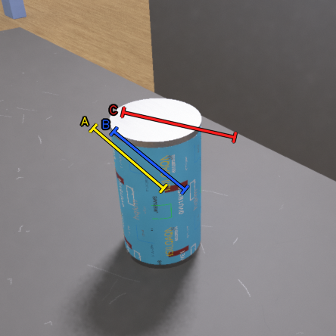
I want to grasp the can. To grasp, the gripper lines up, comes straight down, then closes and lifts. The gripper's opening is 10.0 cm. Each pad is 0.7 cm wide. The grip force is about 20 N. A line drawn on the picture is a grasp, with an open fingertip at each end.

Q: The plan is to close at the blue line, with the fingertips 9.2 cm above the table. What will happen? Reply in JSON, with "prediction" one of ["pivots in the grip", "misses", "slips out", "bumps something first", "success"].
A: {"prediction": "success"}
